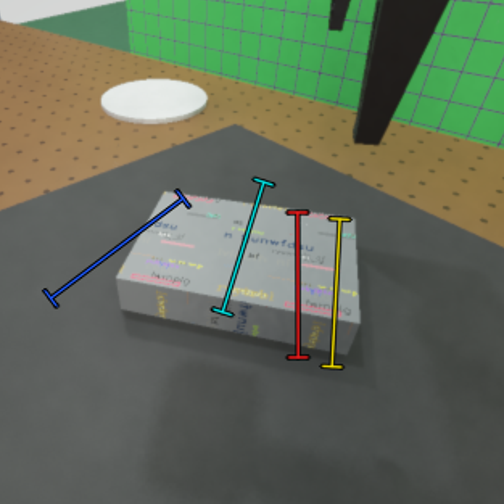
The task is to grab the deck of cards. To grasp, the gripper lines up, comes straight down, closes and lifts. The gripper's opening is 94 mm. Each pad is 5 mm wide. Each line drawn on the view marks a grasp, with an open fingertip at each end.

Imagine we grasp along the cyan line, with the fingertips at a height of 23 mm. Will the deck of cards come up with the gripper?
No
